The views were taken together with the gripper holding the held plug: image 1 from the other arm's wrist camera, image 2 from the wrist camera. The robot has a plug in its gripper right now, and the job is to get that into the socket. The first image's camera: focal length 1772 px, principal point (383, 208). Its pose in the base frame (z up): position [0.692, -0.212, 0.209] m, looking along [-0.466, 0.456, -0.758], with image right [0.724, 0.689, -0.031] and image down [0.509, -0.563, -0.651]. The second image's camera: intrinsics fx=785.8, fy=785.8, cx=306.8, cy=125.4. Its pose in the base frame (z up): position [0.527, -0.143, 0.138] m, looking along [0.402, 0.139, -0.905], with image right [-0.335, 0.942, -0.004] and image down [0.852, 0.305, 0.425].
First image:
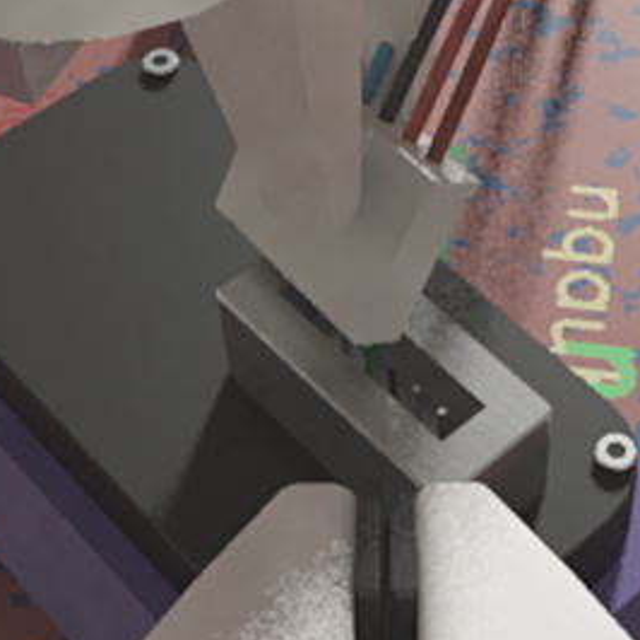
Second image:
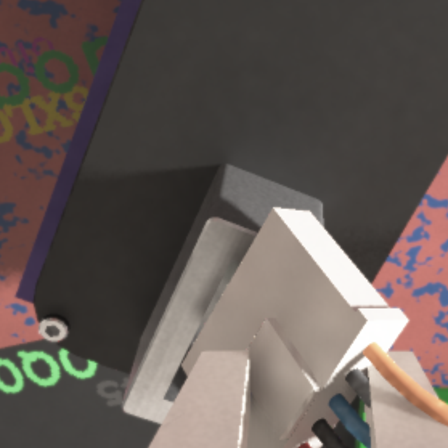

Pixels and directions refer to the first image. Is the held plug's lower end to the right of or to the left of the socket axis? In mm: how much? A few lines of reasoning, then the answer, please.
Leading end at (302, 272), socket at (378, 347)
Gap along the axis ≈ 2.8 mm
Pushed straight in, it lands at (304, 287)
Its miss has a component of 69.4 px to the left
Scale that way ≈ 8.66 px/mm
Offset = 69.4 / 8.66 = 8.0 mm
Answer: 8.0 mm left
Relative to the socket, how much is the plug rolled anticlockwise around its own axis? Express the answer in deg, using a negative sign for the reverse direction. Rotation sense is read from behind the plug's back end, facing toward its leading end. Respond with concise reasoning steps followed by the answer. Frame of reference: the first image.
Across its leading end, its midline runs from (235, 206) to (376, 344)
Matched to the socket, that would run from (227, 207) to (384, 343)
So it's rolled about 5° clockwise
Answer: -5
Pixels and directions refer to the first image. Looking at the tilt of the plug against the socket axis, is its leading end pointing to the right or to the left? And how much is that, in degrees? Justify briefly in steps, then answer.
Leading end at (302, 272)
20 mm back along its center line: (368, 124)
If it were straight, that would be at (290, 156)
The difference has a component of 79.7 px to the right
At about 9.13 px/mm, that's 79.7 / 9.13 = 8.7 mm
Its back end leans asin(8.7 / 20) = 26° that way, so its leading end points to the left
Answer: 26° left
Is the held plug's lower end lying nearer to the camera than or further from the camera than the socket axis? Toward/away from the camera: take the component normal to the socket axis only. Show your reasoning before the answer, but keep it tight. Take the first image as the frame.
The first image: leading end at (302, 272), socket at (378, 347)
The second image: leading end at (243, 288), socket at (217, 340)
Let g be the gap along the axis, d the offset away from the first image's camera, and s the offset to the right in the first image
s ≈ -8.0 mm
In the first image it looks 9.1 mm out along the axis: 0.59 g + 0.81 d + 0.03 s = 9.1
In the second image it looks -7.4 mm out along the axis: 0.65 g - 0.47 d + 0.59 s = -7.4
Solving: g = 2.8 mm, d = 9.5 mm
Answer: further
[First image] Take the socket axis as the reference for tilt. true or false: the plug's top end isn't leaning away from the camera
false
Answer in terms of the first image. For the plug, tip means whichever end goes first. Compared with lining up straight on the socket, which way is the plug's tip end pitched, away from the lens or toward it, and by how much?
Toward the lens, 23°
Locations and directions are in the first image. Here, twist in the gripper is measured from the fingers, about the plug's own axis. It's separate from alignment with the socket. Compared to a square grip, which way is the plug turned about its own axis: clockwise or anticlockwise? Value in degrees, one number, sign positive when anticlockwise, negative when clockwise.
-34
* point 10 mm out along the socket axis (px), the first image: (375, 293)
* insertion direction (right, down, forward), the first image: [0.03, 0.65, 0.76]
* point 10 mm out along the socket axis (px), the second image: (209, 389)
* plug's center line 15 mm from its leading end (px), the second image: (297, 369)
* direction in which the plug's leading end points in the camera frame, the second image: [-0.51, -0.55, 0.66]
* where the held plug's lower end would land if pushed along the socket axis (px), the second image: (244, 276)
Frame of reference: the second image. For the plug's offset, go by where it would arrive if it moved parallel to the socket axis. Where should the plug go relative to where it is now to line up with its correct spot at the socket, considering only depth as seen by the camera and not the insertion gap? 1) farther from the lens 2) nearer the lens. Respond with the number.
1
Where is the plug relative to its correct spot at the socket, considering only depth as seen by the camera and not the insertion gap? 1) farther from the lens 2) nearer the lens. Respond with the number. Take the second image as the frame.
2
